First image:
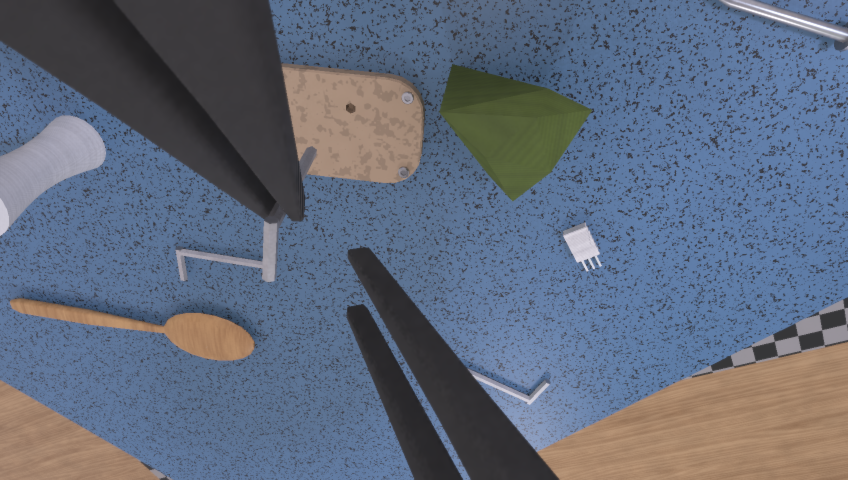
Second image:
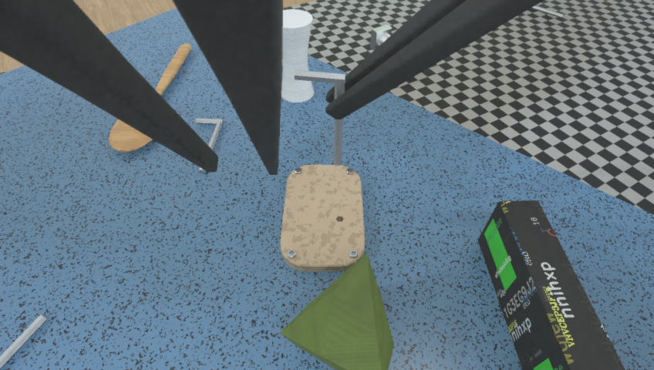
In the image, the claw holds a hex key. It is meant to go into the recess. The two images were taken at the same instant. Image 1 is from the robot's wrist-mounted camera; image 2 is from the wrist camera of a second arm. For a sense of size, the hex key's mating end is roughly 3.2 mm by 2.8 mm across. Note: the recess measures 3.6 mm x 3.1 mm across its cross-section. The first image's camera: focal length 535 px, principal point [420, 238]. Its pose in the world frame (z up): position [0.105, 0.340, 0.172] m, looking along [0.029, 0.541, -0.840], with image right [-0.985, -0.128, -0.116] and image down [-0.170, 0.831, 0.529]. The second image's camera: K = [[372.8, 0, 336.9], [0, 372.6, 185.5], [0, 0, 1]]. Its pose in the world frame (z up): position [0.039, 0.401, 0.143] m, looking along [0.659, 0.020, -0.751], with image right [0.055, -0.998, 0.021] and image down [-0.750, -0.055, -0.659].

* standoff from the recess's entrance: 32.6 mm
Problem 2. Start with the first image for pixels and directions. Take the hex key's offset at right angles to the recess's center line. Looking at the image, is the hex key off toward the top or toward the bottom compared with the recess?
It's off toward the bottom of the image.
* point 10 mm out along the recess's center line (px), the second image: [340, 205]
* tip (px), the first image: [311, 151]
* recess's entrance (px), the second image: [339, 219]
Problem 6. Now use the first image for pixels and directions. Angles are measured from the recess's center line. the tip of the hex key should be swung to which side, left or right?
right
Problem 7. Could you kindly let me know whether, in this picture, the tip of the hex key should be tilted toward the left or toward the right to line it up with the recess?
The tip should be tilted toward the right.
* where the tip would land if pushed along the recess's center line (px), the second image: [335, 212]
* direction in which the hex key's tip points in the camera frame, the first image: [0.04, -0.54, 0.84]
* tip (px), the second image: [337, 163]
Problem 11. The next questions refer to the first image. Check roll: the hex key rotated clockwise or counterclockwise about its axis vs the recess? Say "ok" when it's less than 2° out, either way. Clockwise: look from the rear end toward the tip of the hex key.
clockwise
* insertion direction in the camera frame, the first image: [0.12, -0.53, 0.84]
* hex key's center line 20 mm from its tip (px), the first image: [294, 183]
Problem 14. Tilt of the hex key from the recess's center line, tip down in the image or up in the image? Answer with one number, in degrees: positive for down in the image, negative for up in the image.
0
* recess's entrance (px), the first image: [350, 108]
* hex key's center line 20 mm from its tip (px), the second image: [338, 126]
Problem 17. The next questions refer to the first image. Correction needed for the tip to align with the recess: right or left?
right
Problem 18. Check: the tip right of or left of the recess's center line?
left
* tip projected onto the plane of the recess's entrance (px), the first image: [340, 112]
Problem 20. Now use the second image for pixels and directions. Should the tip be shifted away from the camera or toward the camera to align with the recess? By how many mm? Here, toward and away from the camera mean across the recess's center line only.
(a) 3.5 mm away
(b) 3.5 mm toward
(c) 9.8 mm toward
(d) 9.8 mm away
b
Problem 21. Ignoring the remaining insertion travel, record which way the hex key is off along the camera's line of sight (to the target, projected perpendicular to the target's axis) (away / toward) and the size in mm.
Away, 3.5 mm
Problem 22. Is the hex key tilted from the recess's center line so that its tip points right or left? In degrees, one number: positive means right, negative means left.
0
